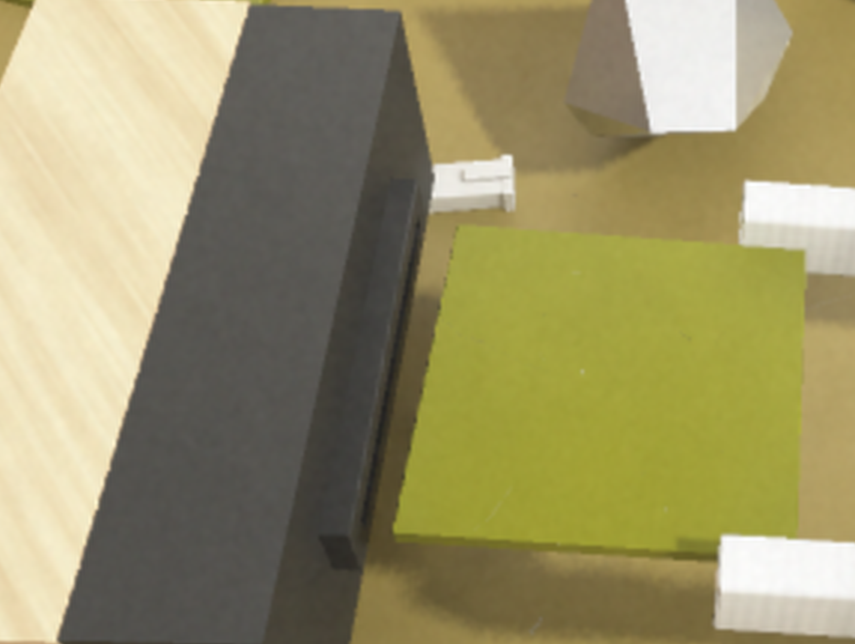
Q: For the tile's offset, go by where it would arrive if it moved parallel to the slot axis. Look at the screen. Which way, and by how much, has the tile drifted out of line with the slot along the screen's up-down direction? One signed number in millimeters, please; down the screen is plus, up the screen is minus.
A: +1.3 mm

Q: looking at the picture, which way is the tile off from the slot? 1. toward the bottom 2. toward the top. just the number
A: 1

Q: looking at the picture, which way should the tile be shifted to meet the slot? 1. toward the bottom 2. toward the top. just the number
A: 2

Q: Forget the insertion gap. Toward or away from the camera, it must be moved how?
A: Away from the camera

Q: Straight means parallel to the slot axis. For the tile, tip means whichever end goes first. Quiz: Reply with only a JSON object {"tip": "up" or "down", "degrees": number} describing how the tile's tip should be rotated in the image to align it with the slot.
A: {"tip": "down", "degrees": 2}

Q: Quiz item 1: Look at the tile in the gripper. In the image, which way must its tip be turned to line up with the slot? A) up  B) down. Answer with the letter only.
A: B
